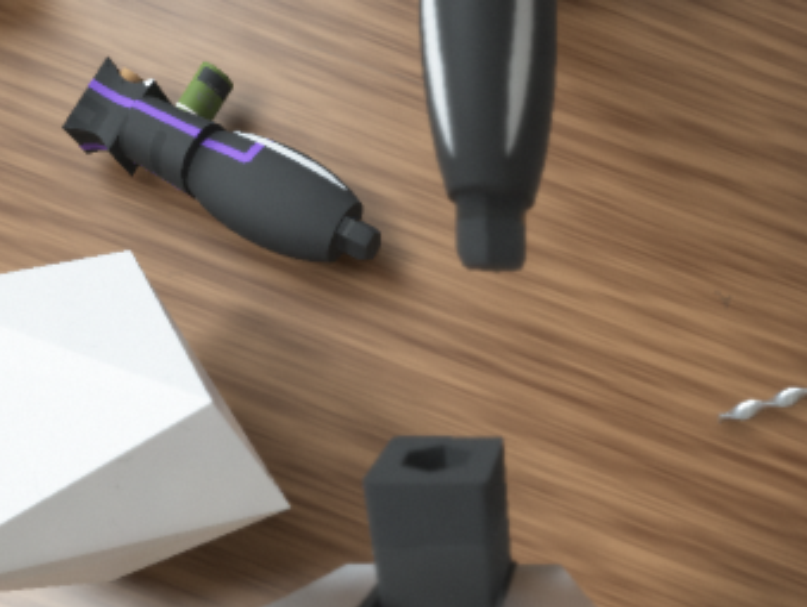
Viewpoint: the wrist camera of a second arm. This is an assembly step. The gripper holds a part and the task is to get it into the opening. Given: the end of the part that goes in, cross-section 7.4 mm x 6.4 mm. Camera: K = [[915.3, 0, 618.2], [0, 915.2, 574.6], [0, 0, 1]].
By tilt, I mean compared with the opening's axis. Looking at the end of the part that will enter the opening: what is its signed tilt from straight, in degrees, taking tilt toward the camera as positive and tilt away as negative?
17.0°
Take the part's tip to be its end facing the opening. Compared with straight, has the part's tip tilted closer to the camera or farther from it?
Closer to the camera.
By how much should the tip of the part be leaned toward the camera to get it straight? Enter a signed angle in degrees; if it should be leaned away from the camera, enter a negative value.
-17.0°
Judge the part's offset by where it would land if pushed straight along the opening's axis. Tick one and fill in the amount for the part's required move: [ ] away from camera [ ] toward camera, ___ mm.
Away from camera, 3.0 mm
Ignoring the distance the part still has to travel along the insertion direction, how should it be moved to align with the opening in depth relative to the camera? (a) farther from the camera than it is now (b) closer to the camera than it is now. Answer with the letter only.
a
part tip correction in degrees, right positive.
3.9
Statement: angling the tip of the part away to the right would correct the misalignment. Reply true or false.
true
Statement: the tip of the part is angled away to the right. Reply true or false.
false
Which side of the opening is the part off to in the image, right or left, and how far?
Right, 7.5 mm
